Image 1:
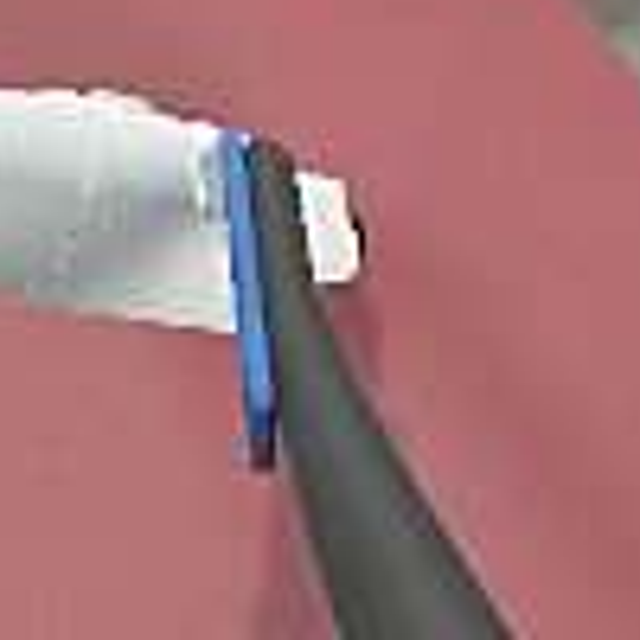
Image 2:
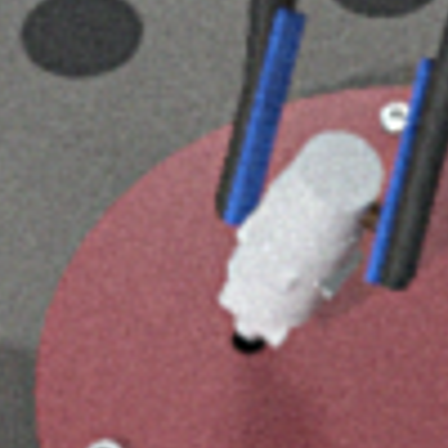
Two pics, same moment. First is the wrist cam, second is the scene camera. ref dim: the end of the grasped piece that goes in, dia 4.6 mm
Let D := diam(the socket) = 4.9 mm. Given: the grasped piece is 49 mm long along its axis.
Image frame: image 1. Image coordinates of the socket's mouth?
(336, 239)

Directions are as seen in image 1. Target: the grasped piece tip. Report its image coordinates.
(338, 251)

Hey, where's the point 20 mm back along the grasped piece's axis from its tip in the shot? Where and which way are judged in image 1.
(188, 222)

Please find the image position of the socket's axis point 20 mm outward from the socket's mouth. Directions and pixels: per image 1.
(269, 197)

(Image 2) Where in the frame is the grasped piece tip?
(251, 324)

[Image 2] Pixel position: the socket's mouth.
(248, 340)

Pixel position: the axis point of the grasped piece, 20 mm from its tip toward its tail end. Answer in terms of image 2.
(286, 264)

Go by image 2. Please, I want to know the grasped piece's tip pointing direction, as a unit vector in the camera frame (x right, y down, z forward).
[-0.21, 0.56, 0.81]

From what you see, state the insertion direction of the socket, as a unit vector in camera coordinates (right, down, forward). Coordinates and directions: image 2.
[0.05, 0.76, 0.65]

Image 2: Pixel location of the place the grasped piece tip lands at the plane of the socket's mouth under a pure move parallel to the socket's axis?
(251, 333)

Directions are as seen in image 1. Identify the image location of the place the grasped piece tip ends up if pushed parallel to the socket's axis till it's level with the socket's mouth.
(344, 254)

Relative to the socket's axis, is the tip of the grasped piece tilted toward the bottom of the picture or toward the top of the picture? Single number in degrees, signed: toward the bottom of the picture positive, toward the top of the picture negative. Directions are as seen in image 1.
-11

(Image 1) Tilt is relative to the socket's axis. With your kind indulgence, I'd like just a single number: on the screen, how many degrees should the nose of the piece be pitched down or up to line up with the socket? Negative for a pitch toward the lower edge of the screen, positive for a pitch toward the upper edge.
-11°

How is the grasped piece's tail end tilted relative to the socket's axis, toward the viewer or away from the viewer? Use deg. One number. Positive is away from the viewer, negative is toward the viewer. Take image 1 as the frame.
18

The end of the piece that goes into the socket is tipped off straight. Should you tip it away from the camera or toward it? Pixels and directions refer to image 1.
away

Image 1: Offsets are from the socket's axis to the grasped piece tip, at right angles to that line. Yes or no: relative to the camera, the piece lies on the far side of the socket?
No

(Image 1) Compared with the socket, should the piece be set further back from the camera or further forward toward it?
Further back

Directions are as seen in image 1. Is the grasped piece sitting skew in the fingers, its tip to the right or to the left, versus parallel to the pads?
Right

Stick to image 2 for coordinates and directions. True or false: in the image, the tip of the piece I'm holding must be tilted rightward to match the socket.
True

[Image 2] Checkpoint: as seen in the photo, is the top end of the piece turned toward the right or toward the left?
right

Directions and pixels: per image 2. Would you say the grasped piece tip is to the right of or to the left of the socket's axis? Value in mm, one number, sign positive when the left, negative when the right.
0
